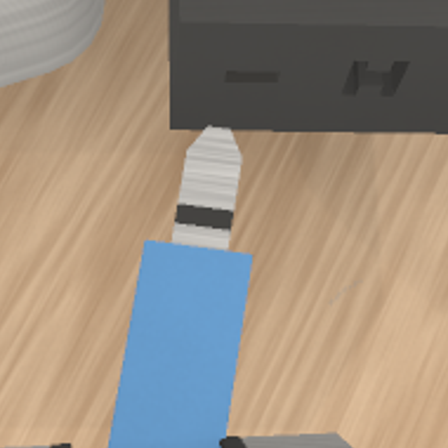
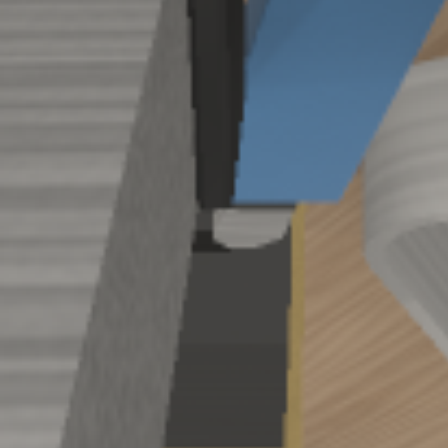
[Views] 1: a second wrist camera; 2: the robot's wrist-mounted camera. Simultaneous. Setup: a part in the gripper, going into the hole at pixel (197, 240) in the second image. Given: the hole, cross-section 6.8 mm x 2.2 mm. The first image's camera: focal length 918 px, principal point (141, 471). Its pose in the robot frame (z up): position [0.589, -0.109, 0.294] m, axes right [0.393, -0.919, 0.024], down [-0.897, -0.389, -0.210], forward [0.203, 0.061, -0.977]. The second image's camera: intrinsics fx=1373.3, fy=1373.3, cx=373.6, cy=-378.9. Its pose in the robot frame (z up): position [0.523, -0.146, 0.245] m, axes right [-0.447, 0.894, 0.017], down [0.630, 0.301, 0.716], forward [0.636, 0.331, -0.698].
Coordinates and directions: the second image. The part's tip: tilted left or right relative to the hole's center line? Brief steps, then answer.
Tip at (241, 242)
30 mm back along its center line: (297, 108)
If it were straight, that would be at (237, 105)
The difference has a component of 59.5 px right
At about 12.28 px/mm, that's 59.5 / 12.28 = 4.8 mm
Its back end leans asin(4.8 / 30) = 9° that way, so its tip points left
Answer: Left
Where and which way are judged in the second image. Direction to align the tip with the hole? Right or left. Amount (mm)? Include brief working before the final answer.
Tip at (241, 242), hole at (197, 240)
Gap along the axis ≈ 9.8 mm
Pushed straight in, it lands at (241, 278)
Its miss has a component of 42.4 px right
Scale that way ≈ 9.8 px/mm
Offset = 42.4 / 9.8 = 4.3 mm
Answer: 4.3 mm left
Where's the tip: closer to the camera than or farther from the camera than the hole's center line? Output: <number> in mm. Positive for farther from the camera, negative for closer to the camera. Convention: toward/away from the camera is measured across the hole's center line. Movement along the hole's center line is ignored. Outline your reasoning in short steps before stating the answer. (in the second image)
The second image: tip at (241, 242), hole at (197, 240)
The first image: tip at (218, 129), hole at (252, 77)
Let g be the gap along the axis, d the offset away from the second image's camera, and s the offset to the right in the second image
s ≈ 4.3 mm
In the second image it looks -0.8 mm out along the axis: 0.35 g + 0.94 d - 0.04 s = -0.8
In the first image it looks 5.5 mm out along the axis: 0.82 g + 0.58 d - 0.02 s = 5.5
Solving: g = 9.9 mm, d = -4.4 mm
Answer: -4.4
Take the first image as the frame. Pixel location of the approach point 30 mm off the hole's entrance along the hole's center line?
(258, 299)
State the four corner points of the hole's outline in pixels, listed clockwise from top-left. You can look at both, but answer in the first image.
(226, 71), (280, 72), (277, 82), (224, 82)
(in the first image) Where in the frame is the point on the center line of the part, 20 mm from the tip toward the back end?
(193, 282)
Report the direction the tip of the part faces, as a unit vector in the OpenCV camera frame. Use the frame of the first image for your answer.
[0.16, -0.96, 0.21]
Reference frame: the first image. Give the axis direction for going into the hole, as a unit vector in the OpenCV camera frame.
[0.00, -0.98, 0.21]
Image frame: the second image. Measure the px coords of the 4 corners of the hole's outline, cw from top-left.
(165, 230), (230, 230), (229, 252), (163, 251)
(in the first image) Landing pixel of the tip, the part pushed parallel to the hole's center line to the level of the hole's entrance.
(217, 57)
